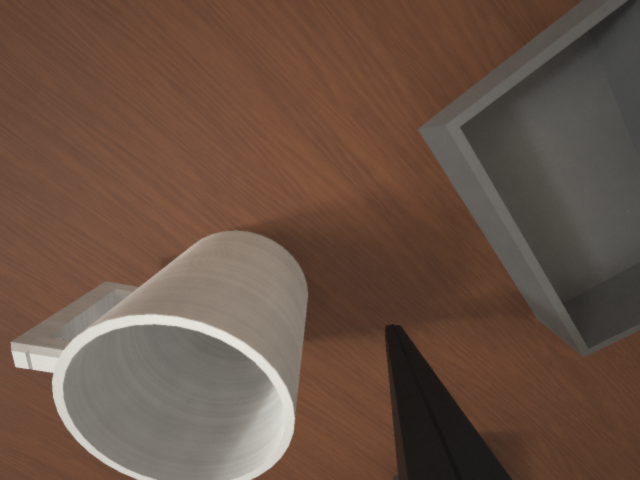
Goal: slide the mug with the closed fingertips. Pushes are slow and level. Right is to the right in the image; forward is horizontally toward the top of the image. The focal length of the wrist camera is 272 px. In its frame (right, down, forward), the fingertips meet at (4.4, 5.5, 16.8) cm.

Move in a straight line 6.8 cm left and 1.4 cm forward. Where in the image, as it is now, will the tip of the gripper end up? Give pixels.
(280, 308)

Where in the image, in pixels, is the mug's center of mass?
(212, 326)

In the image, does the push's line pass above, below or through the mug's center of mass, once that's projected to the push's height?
Through it

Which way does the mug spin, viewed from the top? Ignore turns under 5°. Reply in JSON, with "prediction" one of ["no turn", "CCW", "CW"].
{"prediction": "no turn"}

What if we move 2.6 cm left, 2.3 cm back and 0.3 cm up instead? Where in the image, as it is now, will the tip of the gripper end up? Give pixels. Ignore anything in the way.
(349, 361)

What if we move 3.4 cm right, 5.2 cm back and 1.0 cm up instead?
(441, 406)

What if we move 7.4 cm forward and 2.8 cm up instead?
(423, 226)

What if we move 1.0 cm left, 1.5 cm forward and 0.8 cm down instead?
(374, 300)
